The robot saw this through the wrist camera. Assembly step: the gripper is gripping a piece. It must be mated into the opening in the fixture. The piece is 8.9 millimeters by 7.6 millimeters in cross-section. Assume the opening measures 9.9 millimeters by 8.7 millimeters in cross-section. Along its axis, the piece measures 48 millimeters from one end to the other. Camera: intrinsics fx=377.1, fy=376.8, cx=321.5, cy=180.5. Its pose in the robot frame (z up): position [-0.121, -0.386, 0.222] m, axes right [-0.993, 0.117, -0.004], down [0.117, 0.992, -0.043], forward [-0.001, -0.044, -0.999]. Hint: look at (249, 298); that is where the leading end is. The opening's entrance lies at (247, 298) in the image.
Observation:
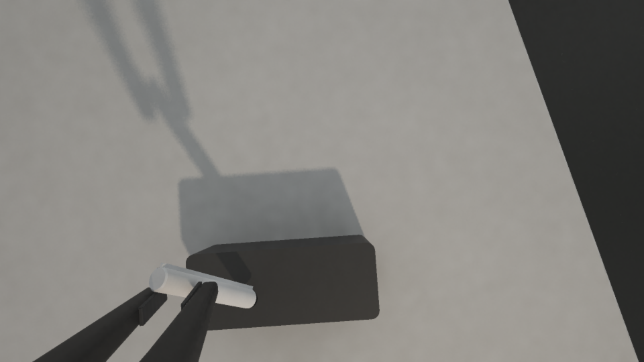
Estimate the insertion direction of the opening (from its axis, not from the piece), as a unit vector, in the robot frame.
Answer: [0.00, 0.00, -1.00]
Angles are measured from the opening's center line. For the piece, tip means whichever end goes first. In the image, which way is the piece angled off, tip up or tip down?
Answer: Tip down
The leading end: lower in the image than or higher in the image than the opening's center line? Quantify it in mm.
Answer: Higher, 1 mm
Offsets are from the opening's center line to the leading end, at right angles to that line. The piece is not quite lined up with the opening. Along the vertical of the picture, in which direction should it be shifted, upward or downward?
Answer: Downward
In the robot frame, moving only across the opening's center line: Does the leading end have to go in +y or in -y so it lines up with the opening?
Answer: +y
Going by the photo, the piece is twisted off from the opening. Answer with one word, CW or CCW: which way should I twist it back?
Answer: CCW
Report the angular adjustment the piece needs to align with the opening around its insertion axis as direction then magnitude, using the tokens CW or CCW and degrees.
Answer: CCW 9
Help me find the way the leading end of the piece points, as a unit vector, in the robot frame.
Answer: [-0.39, 0.40, -0.83]
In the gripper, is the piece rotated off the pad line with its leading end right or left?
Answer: Right
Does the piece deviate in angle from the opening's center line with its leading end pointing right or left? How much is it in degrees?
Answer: Right, 25°
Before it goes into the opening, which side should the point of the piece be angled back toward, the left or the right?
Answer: It should be angled back toward the left.
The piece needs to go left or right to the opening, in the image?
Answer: Left
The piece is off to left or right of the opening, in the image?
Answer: Right
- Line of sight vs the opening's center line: 18°
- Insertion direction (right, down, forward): [0.00, 0.04, 1.00]
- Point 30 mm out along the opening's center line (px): (229, 321)
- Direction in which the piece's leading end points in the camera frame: [0.43, 0.38, 0.82]
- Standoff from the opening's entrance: 6 mm
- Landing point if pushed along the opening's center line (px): (251, 295)
